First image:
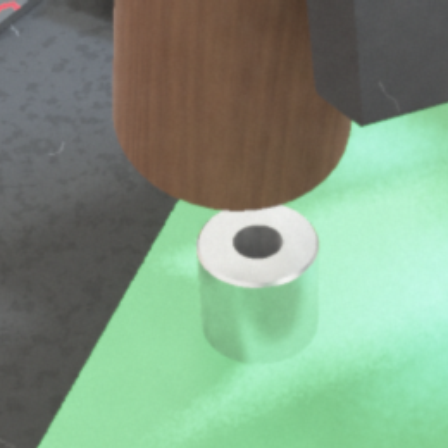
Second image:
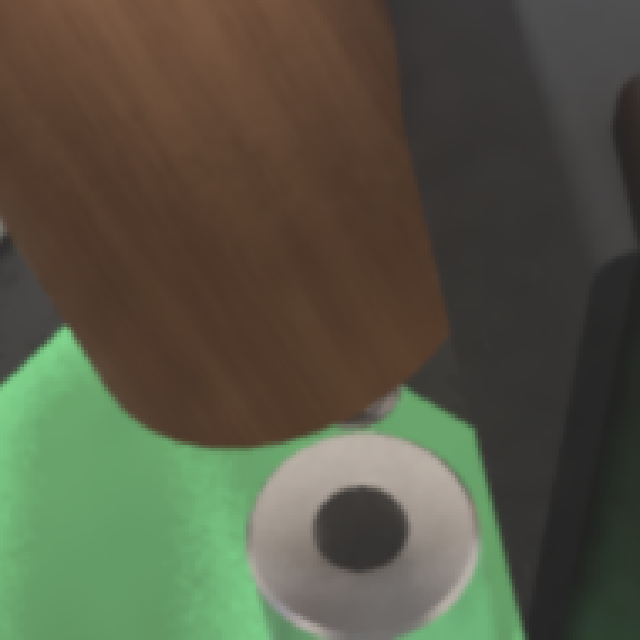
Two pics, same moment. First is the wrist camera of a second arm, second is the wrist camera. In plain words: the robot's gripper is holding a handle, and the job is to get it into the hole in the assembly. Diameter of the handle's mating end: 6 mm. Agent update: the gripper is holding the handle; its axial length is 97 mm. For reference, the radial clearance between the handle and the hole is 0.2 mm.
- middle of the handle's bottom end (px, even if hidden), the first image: [226, 185]
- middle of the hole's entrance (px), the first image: [257, 241]
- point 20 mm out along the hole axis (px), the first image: [253, 112]
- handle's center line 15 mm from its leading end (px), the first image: [233, 103]
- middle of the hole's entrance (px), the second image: [360, 527]
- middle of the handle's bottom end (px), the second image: [362, 393]
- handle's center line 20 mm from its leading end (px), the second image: [239, 184]
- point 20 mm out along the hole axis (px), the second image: [312, 316]
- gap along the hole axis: 0.9 cm
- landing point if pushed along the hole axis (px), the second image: [382, 483]
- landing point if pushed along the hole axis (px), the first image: [229, 240]
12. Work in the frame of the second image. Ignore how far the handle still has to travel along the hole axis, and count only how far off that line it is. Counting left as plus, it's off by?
-2 mm
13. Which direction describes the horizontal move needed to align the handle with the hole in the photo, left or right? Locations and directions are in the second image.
Left
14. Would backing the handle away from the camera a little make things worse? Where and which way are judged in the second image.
Yes
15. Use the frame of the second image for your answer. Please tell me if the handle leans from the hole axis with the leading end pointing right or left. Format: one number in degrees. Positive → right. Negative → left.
+14
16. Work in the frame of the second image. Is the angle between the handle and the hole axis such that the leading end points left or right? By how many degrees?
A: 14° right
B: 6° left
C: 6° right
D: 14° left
A
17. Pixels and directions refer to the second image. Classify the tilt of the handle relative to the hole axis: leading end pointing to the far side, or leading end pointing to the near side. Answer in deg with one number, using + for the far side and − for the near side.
-1
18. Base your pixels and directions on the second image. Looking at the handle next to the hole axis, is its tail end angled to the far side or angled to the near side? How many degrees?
1° to the far side
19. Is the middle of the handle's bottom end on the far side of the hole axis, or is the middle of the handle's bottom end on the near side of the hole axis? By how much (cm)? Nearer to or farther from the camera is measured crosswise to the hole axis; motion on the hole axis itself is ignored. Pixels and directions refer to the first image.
0.0 cm
